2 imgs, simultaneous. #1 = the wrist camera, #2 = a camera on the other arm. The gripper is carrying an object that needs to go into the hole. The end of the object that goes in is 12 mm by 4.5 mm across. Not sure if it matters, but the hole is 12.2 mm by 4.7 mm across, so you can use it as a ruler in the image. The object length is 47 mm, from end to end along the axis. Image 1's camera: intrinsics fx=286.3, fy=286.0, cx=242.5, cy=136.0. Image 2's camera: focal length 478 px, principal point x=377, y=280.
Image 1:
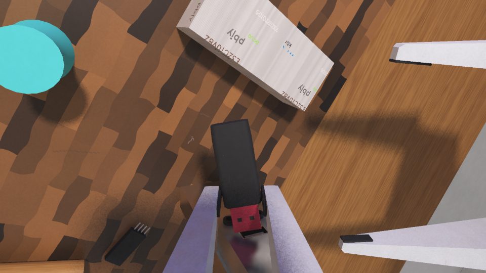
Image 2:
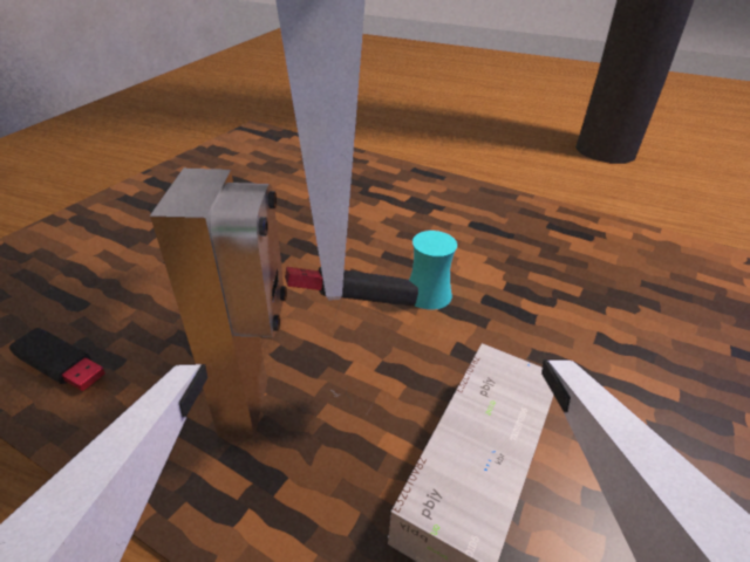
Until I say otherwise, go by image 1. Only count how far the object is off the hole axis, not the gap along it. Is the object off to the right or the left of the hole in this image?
The left
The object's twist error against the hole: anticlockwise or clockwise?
The twist error is clockwise.
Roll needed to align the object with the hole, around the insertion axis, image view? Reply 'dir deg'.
ccw 25
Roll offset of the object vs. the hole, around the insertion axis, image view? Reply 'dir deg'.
cw 25
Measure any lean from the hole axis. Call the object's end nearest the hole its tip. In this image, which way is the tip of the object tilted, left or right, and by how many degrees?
Right, 16 degrees
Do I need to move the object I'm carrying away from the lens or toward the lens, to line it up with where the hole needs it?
I need to move it away from the lens.
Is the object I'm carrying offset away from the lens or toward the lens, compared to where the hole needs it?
It's offset toward the lens.
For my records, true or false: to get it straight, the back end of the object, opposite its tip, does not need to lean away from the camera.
True
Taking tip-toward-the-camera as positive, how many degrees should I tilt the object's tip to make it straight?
-8 degrees
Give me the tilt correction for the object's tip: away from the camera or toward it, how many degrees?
Away from the camera, 8°
